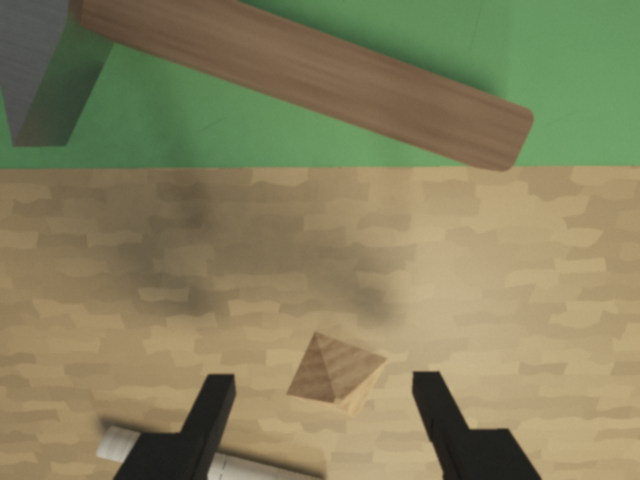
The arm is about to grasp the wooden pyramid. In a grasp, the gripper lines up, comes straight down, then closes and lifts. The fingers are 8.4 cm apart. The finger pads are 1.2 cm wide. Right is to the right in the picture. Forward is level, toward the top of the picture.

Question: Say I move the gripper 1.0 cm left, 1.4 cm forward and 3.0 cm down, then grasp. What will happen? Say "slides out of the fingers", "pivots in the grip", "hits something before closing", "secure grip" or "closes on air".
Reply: closes on air

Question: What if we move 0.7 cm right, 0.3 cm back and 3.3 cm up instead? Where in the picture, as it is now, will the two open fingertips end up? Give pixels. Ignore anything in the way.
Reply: (234, 448) and (452, 446)

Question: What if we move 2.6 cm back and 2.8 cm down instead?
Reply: (250, 389) and (396, 387)

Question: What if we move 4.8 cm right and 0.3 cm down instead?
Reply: (335, 379) and (508, 377)

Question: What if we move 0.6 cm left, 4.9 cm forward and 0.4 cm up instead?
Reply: (210, 293) and (407, 290)

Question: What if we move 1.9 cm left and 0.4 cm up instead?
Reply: (193, 389) and (373, 387)
